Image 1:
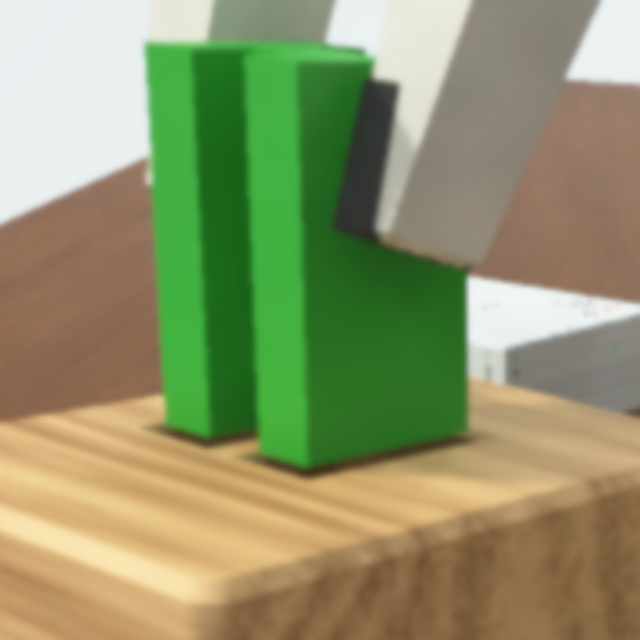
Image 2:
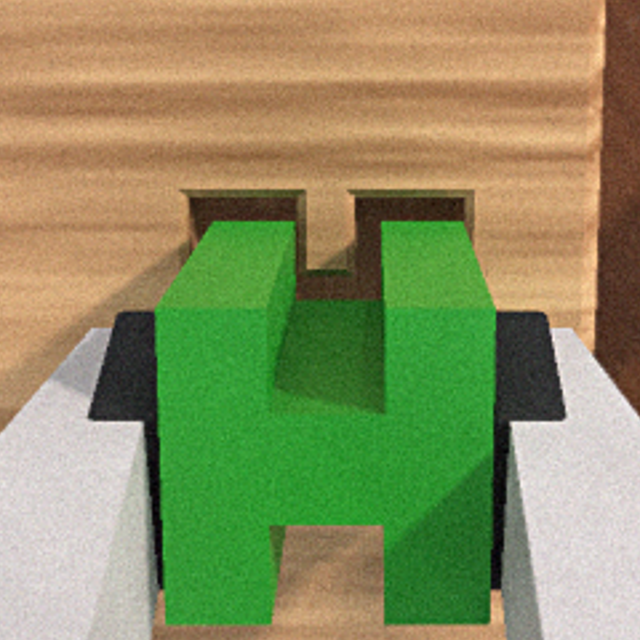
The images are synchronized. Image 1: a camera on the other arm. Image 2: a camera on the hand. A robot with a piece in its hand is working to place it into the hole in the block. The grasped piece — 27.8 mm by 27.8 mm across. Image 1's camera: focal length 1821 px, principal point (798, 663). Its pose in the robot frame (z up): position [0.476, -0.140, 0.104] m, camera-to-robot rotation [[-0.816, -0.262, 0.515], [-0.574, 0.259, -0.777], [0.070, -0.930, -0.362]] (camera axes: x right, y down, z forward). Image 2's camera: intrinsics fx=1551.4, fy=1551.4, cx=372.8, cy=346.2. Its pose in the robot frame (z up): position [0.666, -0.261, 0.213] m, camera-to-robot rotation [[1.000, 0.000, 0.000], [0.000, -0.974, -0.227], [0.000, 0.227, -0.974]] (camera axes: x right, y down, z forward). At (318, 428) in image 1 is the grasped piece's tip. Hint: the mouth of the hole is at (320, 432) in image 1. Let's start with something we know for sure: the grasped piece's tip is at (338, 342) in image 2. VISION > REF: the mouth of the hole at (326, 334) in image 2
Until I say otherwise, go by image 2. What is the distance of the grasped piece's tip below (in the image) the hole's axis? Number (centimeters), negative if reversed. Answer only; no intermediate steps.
0.1

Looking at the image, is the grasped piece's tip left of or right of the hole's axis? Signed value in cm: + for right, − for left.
0.1

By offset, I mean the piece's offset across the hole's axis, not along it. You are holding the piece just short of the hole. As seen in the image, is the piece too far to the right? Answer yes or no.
Yes

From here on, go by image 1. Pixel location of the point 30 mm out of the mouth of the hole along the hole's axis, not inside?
(315, 202)

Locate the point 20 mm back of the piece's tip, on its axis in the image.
(315, 277)

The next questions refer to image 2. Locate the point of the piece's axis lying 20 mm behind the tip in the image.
(334, 386)

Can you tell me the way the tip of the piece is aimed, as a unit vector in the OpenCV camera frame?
[0.00, -0.23, 0.97]

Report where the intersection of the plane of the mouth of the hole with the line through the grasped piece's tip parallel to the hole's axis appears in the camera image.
(338, 341)

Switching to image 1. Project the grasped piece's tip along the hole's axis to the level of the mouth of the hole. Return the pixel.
(318, 429)
